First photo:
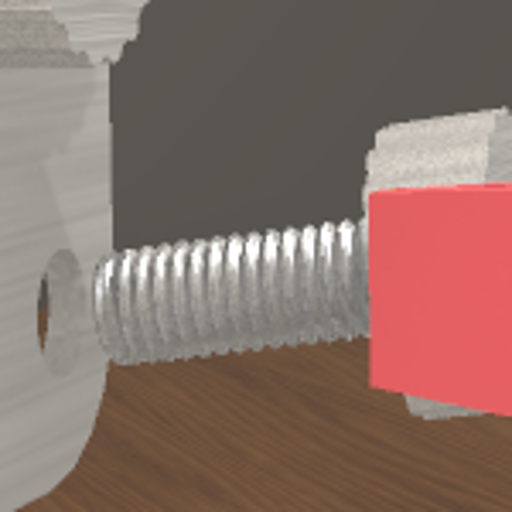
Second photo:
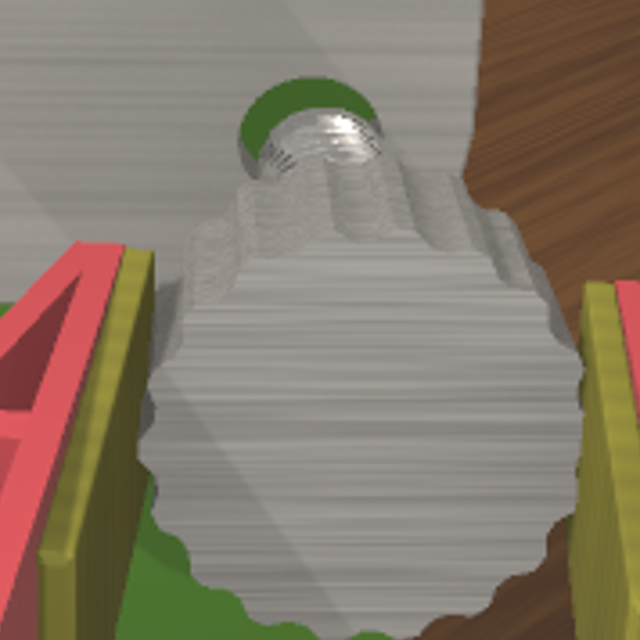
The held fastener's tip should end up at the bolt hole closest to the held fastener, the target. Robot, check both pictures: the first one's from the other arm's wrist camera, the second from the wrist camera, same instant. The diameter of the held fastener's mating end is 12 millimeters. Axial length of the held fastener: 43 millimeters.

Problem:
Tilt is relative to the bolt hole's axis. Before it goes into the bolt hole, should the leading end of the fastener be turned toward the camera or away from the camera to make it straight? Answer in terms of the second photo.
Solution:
toward
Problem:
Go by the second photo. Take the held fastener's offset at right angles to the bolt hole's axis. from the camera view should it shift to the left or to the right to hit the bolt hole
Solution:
to the left
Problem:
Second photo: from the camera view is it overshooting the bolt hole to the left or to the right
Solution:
to the right
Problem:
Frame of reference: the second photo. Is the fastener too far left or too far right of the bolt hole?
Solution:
right
